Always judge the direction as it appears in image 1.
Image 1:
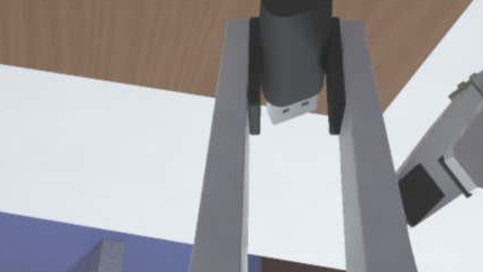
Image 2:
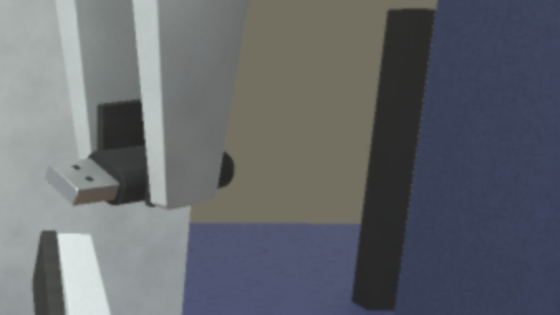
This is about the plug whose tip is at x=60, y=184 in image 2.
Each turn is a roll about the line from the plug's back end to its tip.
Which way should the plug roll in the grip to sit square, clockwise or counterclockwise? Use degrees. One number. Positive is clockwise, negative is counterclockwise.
22.6
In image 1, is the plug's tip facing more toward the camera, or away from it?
away
